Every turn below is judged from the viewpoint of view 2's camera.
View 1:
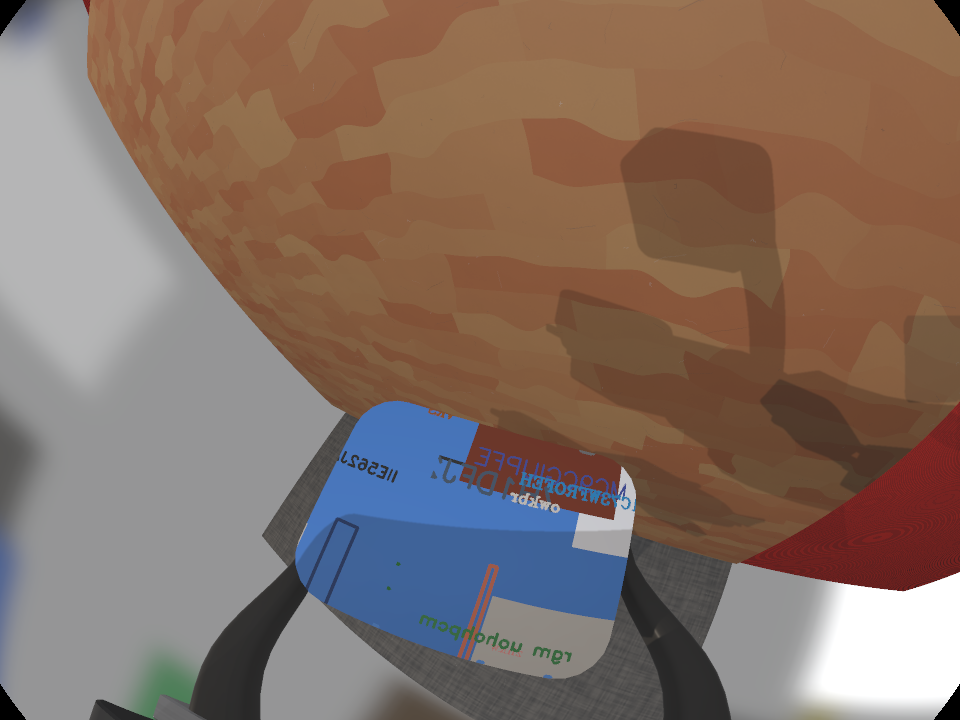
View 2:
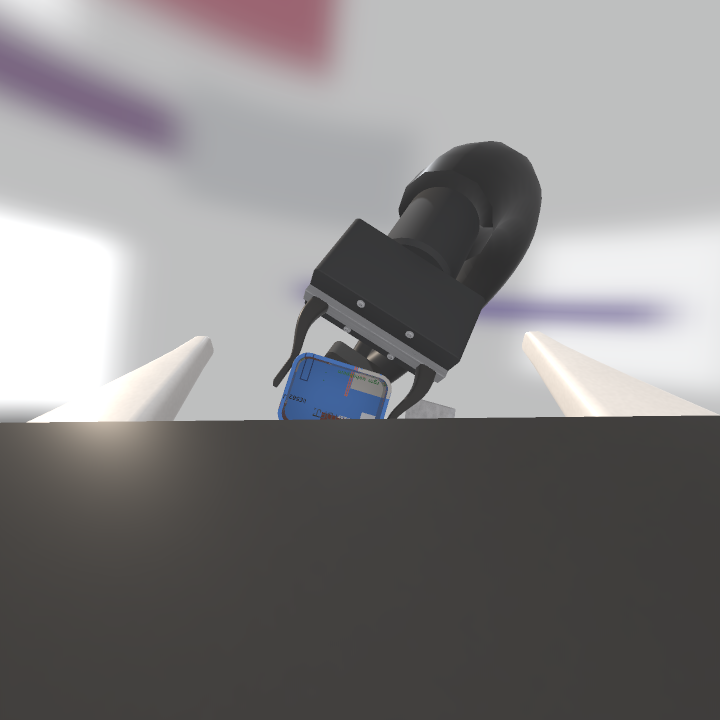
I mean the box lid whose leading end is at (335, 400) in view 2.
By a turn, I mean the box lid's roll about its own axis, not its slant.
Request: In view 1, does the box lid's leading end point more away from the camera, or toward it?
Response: Away
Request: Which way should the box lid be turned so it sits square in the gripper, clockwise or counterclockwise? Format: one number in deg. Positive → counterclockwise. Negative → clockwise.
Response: -15
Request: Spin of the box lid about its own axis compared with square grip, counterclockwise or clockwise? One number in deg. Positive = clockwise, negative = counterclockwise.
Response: -15
